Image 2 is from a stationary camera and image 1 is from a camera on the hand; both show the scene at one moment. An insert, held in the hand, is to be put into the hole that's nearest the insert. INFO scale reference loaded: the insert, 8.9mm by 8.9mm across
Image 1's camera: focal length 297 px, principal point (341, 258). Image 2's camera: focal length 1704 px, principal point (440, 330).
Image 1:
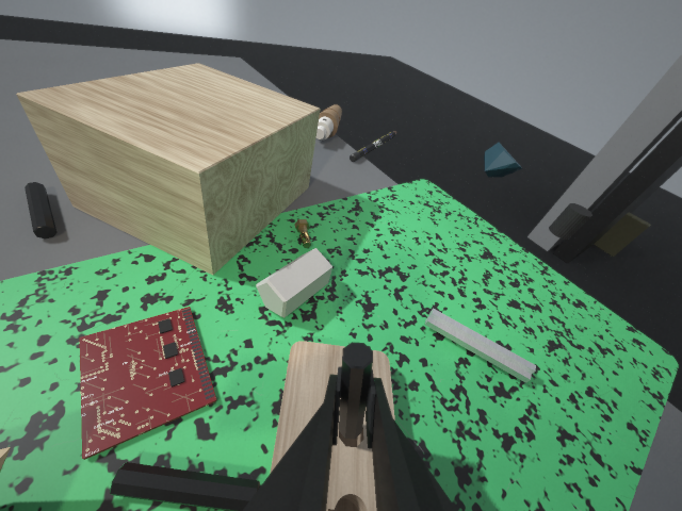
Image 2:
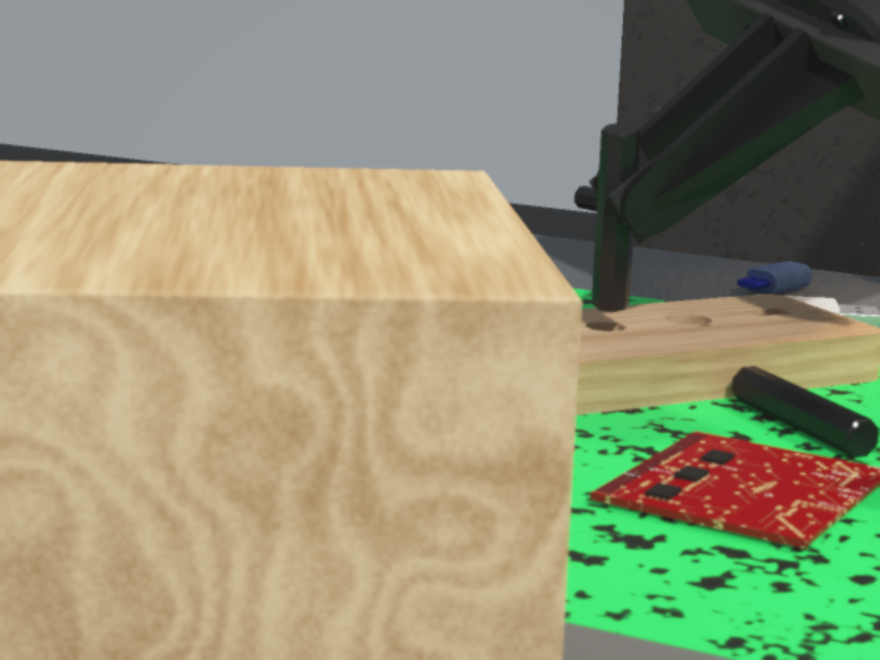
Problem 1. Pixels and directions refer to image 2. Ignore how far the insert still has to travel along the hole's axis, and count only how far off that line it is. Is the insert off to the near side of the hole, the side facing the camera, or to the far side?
near
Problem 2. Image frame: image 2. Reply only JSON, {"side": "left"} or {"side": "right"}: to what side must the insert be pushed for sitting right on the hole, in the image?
{"side": "left"}
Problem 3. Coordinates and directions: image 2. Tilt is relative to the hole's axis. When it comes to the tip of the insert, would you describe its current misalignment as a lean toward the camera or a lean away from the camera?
Away
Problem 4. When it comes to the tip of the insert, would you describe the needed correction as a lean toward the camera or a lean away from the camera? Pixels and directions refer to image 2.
Toward
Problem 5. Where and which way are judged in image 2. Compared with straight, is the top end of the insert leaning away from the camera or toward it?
Toward
